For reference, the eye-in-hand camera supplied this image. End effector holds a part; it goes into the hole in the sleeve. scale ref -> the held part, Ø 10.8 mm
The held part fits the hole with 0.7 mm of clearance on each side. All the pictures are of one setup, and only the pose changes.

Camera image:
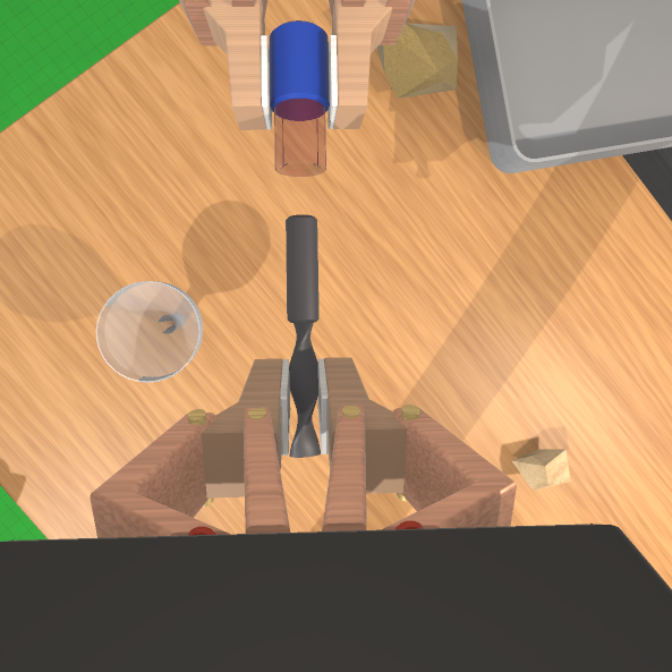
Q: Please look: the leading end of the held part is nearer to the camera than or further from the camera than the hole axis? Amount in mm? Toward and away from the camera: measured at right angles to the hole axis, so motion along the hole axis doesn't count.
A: 0.0 mm
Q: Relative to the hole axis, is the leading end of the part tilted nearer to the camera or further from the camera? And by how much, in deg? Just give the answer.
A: 0.0°
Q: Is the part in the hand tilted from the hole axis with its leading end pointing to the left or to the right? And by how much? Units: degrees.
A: 0.0°
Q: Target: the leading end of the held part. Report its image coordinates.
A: (301, 217)
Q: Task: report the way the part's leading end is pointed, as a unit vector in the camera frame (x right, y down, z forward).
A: [-0.02, -1.00, 0.05]

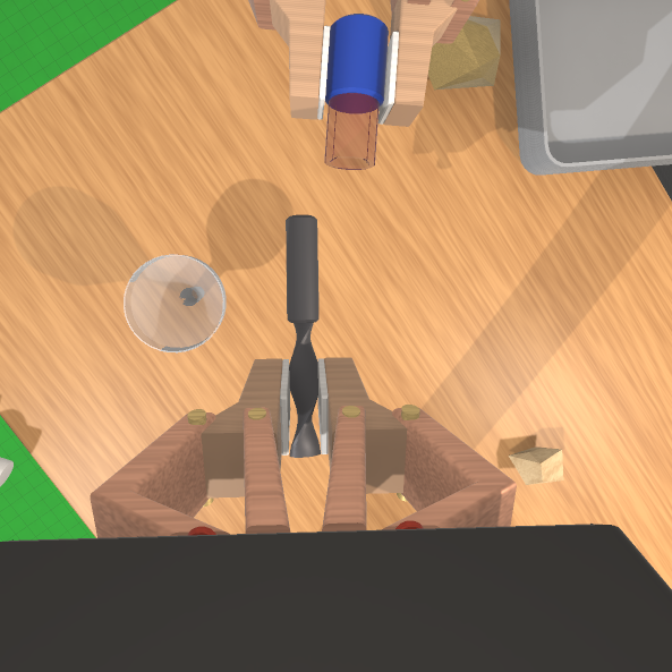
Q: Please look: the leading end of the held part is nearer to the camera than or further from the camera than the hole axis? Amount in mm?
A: 3.5 mm nearer
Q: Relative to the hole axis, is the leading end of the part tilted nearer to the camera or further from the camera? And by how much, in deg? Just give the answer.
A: 2.9° further
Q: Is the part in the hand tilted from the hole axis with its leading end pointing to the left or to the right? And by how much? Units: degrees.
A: 5.0° left
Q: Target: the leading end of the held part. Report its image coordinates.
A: (301, 217)
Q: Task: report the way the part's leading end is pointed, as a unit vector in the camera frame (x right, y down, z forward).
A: [-0.02, -1.00, 0.05]

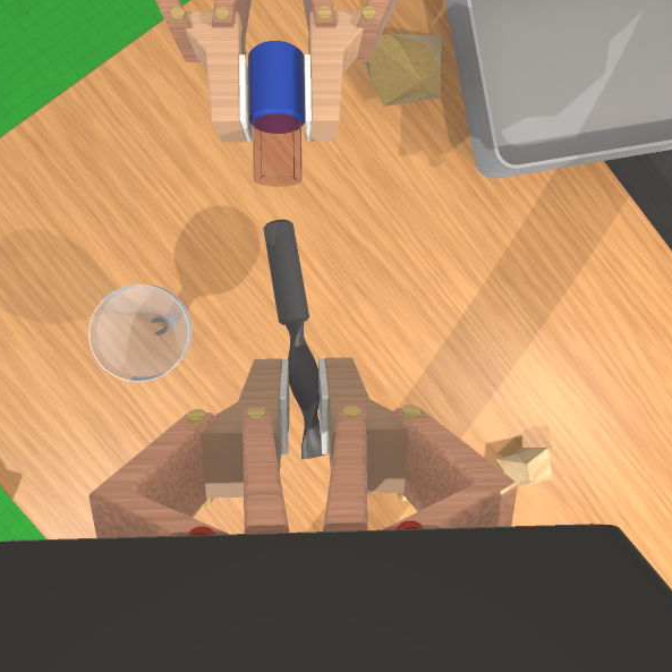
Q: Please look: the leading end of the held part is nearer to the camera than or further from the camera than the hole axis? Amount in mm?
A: 2.1 mm nearer
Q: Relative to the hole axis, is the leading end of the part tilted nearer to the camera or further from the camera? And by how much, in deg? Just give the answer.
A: 7.4° further
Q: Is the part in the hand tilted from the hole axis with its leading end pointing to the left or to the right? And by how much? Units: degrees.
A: 8.6° left
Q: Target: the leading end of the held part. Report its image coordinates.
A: (277, 223)
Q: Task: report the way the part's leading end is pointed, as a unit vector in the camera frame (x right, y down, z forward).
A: [-0.17, -0.97, 0.17]

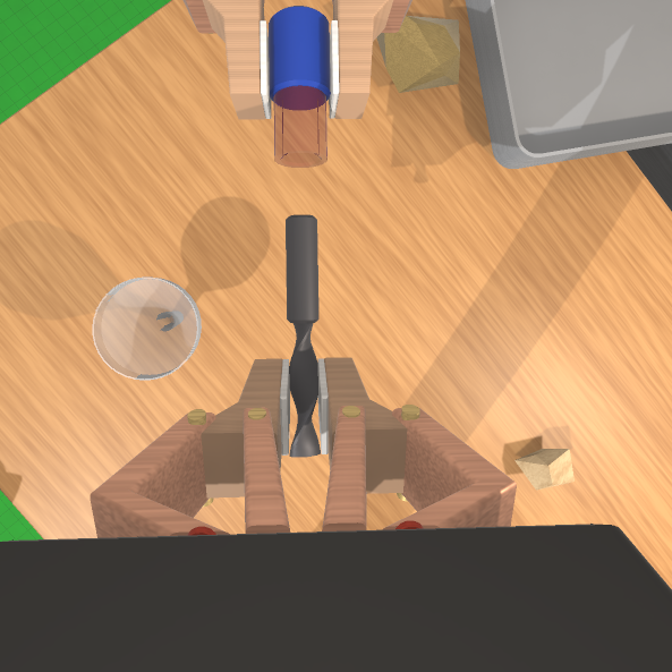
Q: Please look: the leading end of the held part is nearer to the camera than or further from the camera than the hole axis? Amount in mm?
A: 3.5 mm further
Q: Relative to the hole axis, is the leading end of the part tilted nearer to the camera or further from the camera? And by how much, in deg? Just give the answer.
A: 0.9° nearer
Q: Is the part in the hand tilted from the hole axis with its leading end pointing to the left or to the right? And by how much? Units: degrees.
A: 0.0°
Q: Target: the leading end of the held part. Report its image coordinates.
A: (301, 216)
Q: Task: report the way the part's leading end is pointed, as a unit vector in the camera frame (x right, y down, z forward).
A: [-0.02, -1.00, 0.04]

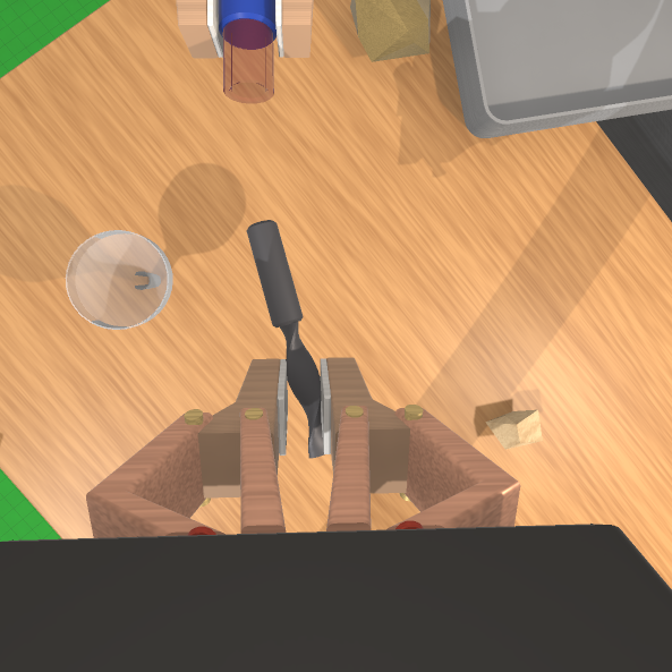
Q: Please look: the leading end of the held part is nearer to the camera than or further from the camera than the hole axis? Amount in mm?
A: 0.5 mm nearer
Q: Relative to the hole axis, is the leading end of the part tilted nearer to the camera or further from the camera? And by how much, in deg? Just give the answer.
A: 4.0° further
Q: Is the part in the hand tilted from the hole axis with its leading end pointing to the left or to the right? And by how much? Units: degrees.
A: 14.5° left
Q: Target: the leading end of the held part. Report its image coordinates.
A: (260, 224)
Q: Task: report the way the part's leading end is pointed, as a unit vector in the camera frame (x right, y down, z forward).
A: [-0.27, -0.96, 0.09]

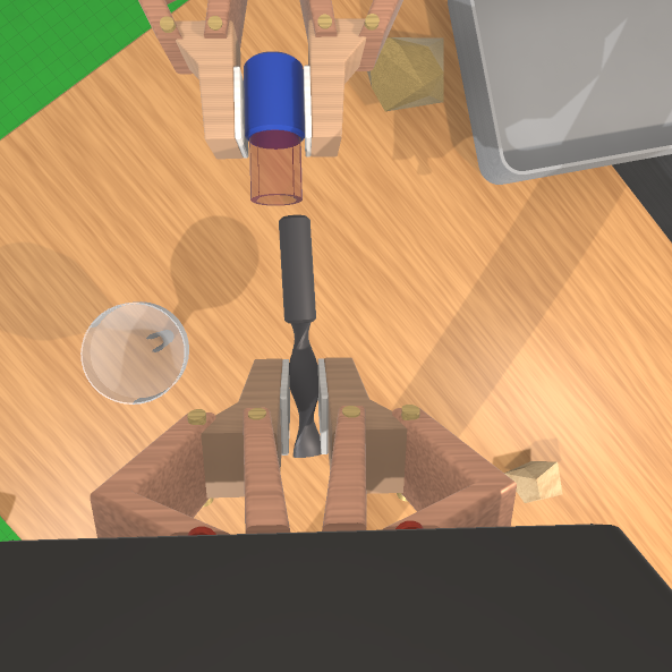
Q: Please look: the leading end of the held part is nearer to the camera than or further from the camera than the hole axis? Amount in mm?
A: 0.1 mm further
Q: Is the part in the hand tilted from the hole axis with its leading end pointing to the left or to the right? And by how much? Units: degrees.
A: 2.0° left
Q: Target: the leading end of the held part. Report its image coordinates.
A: (294, 217)
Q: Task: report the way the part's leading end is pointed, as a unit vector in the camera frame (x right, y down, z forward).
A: [-0.06, -1.00, 0.05]

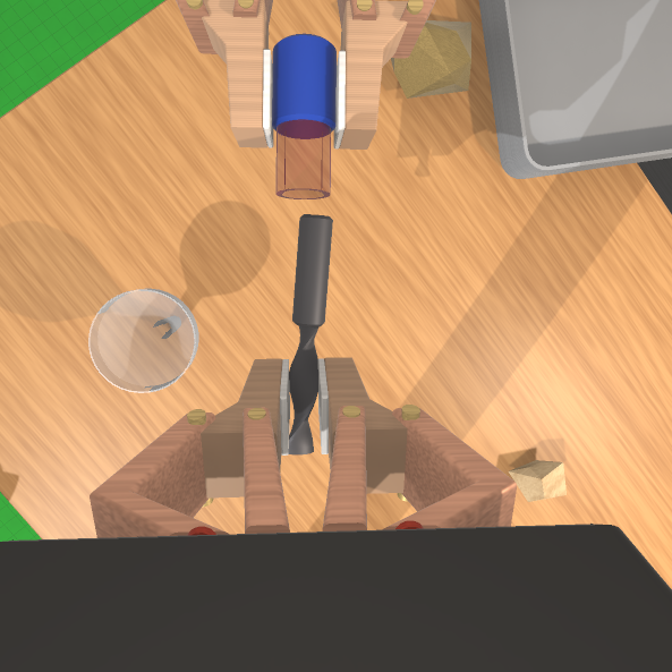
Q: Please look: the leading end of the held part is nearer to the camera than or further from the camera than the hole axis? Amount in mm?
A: 0.4 mm further
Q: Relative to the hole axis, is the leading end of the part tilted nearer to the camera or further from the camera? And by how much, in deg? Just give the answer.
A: 5.7° nearer
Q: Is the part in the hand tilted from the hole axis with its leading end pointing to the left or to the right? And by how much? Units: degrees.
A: 3.7° right
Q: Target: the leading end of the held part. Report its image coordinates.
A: (316, 215)
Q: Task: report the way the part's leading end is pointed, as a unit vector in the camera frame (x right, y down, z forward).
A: [0.08, -0.99, -0.09]

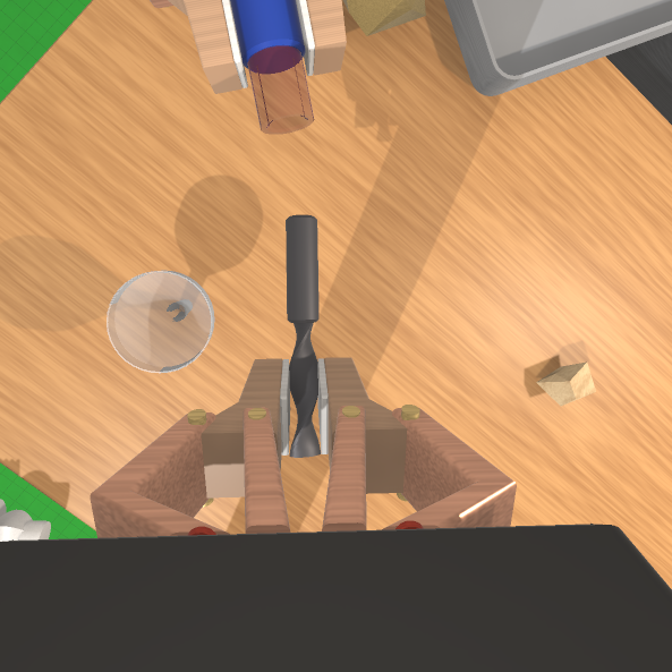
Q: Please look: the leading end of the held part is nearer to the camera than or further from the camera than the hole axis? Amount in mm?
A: 6.9 mm further
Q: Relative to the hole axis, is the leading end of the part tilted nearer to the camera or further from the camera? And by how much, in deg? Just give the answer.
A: 4.9° further
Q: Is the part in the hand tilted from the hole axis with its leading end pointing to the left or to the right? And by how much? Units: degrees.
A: 10.2° right
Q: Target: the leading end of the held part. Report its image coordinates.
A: (301, 217)
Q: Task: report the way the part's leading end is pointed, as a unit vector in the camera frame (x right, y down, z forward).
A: [-0.02, -1.00, 0.05]
